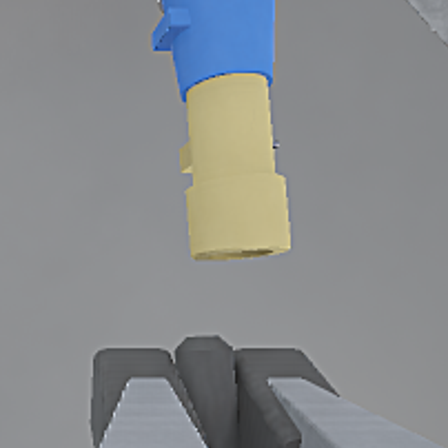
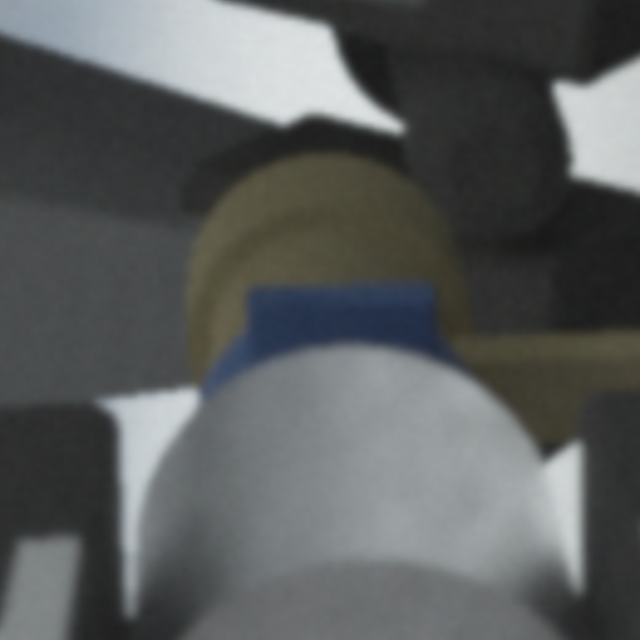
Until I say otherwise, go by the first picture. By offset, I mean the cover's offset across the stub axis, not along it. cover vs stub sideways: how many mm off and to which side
5.6 mm, right
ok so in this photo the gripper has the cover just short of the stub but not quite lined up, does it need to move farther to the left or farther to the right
farther to the left
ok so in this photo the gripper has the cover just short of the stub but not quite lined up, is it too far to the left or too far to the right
too far to the right
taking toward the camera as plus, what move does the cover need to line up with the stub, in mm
-6.3 mm
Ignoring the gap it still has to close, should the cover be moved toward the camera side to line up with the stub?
No
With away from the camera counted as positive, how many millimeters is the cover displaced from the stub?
-6.3 mm
